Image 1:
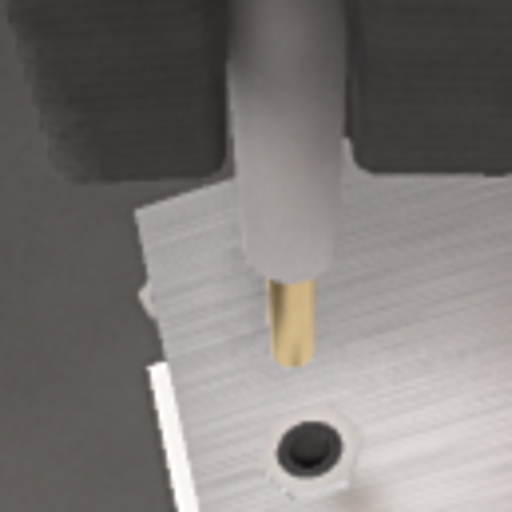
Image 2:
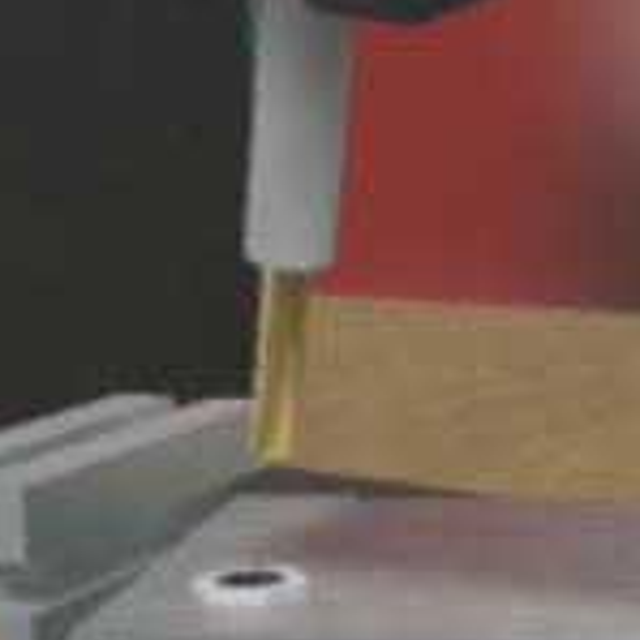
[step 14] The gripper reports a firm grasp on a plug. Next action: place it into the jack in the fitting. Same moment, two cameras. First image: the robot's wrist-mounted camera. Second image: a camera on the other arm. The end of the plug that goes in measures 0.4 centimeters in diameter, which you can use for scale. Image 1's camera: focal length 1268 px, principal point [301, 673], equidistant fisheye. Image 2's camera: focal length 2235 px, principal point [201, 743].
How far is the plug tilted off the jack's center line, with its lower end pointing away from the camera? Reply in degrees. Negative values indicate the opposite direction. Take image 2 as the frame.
12

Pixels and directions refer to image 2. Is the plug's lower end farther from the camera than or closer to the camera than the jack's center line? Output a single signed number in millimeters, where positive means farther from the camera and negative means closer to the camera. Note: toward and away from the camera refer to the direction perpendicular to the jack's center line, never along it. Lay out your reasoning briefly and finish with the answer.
Image 2: lower end at [273, 454], jack at [250, 579]
Image 1: lower end at [292, 350], jack at [309, 449]
Let g be the gap along the axis, d the offset away from image 2's camera, and s the offset to the right in image 2
s ≈ 2.5 mm
In image 2 it looks 10.8 mm out along the axis: 0.97 g + 0.24 d = 10.8
In image 1 it looks 9.0 mm out along the axis: 0.54 g + 0.83 d + 0.14 s = 9.0
Solving: g = 10.2 mm, d = 3.8 mm
Answer: 3.8

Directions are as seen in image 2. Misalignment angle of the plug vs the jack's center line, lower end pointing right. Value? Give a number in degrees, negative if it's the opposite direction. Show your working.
Lower end at [273, 454]
30 mm back along its center line: [300, 111]
If it were straight, that would be at [256, 100]
The difference has a component of 41.5 px right
At about 12.15 px/mm, that's 41.5 / 12.15 = 3.4 mm
Its upper end leans asin(3.4 / 30) = 7° that way, so its lower end points left
Answer: -7

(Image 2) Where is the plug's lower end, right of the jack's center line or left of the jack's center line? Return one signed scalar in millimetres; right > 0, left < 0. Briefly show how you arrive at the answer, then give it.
Lower end at [273, 454], jack at [250, 579]
Gap along the axis ≈ 10.2 mm
Pushed straight in, it lands at [278, 568]
Its miss has a component of 28.7 px right
Scale that way ≈ 11.31 px/mm
Offset = 28.7 / 11.31 = 2.5 mm
Answer: 2.5
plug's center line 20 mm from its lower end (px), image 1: [290, 228]
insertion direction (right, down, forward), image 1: [0.20, 0.35, 0.91]
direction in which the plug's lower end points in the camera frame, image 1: [0.00, 0.23, 0.97]
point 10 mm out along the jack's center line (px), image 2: [244, 466]
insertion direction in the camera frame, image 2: [0.06, 0.95, 0.31]
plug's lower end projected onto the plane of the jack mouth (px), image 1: [314, 410]

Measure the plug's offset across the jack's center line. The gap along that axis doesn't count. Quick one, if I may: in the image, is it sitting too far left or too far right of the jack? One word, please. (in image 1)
right

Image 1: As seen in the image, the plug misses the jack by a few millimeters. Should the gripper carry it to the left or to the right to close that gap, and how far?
To the left, 1.8 mm
